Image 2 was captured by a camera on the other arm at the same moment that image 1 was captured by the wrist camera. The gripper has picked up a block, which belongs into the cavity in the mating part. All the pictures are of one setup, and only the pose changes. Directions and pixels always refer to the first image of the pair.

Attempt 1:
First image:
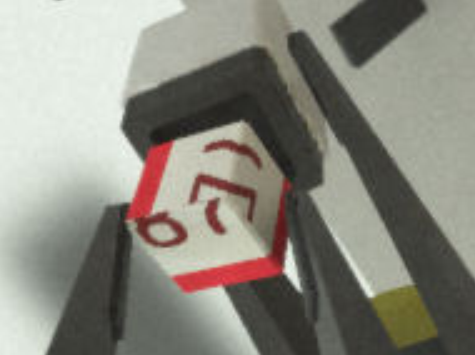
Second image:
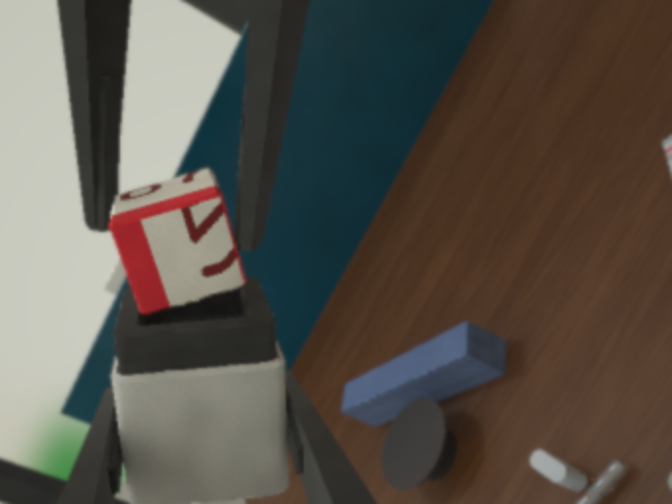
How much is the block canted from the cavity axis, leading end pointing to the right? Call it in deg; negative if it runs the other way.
7

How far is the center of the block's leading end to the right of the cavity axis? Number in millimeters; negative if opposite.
0

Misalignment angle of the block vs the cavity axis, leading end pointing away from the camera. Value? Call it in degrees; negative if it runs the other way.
-11

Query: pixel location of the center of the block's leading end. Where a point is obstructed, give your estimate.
(223, 170)

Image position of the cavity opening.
(224, 155)

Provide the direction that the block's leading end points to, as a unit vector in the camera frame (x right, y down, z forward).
[0.13, -0.66, 0.74]

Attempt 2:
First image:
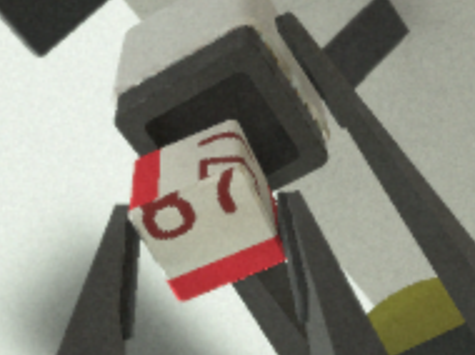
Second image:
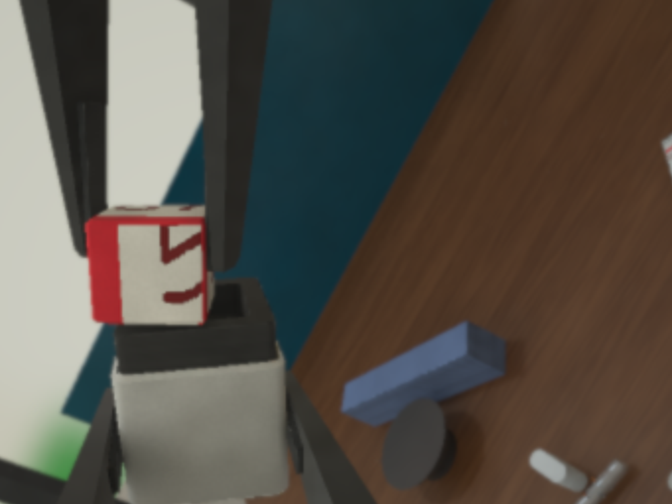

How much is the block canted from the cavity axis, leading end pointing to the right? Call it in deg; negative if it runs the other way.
-2

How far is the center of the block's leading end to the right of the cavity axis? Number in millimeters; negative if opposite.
-4

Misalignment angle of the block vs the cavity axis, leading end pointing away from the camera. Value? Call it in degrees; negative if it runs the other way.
4

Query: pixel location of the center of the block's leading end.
(206, 182)

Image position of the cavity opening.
(223, 141)

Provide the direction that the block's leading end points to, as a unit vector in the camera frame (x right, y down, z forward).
[-0.11, -0.40, 0.91]

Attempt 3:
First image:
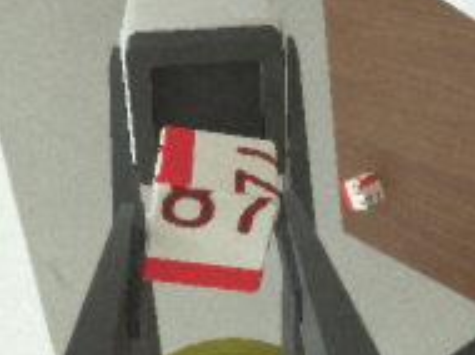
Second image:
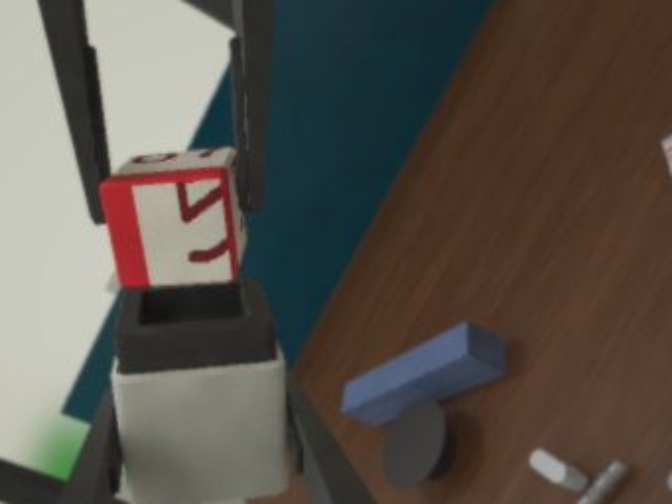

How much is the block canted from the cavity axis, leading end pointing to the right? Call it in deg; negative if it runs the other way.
4

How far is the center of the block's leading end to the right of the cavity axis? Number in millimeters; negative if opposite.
-1

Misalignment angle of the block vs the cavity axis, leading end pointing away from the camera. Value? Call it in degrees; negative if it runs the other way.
-6

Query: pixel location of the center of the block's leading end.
(211, 177)

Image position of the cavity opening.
(209, 115)

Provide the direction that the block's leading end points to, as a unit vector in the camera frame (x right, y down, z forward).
[-0.05, -0.49, 0.87]

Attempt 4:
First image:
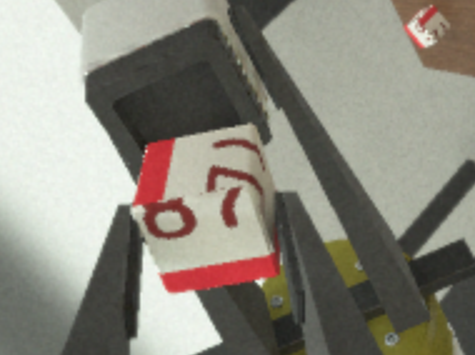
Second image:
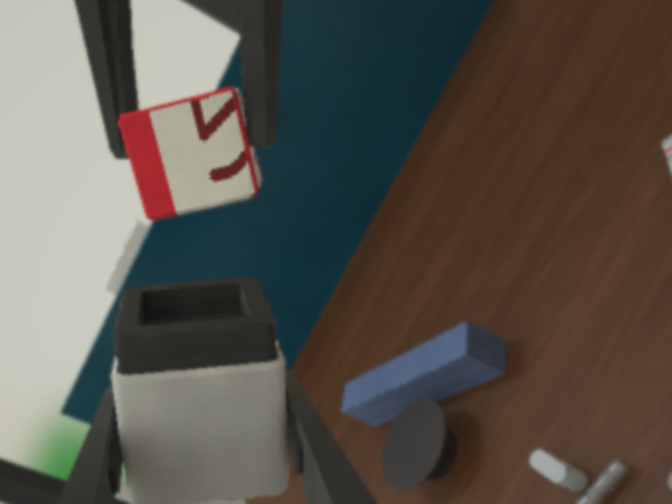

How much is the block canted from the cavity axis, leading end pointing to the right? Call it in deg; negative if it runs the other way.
11

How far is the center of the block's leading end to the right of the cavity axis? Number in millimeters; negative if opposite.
5

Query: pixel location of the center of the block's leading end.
(215, 175)

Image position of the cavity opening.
(182, 120)

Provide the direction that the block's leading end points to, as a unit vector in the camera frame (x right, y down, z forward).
[0.01, -0.54, 0.84]

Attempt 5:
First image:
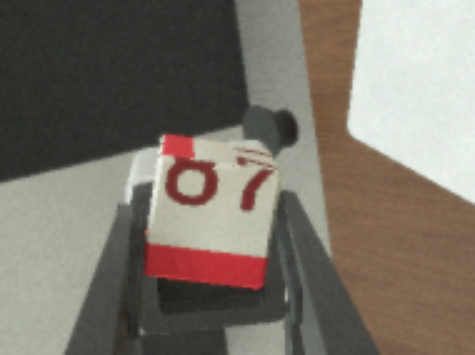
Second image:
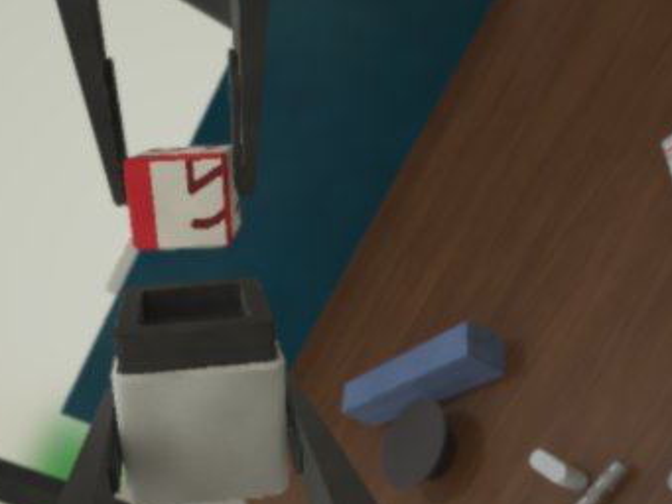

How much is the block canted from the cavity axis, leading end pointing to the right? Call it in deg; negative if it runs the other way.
0

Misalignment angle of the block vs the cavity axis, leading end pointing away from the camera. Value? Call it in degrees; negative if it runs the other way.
0

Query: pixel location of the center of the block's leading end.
(208, 194)

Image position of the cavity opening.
(209, 259)

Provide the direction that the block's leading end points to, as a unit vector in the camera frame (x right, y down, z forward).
[-0.12, -0.15, 0.98]
